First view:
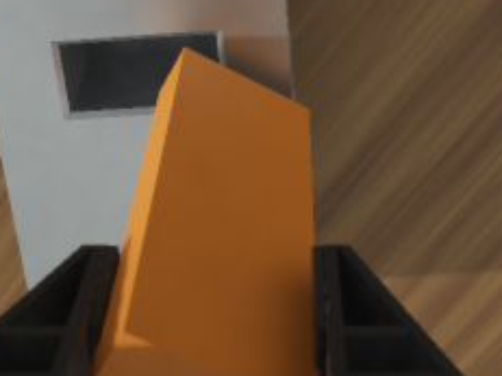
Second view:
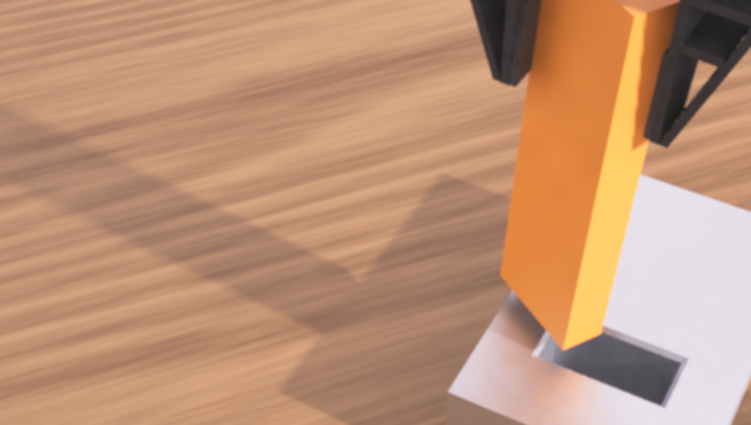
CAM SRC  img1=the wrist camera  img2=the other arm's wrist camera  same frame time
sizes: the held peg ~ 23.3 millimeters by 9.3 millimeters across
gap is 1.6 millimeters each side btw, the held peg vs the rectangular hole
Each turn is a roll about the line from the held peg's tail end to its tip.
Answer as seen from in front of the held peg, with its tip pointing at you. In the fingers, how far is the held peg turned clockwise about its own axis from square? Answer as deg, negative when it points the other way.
-29
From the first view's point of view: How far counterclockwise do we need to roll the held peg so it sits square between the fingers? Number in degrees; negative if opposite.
29
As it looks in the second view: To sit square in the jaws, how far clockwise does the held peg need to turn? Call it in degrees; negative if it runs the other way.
-29
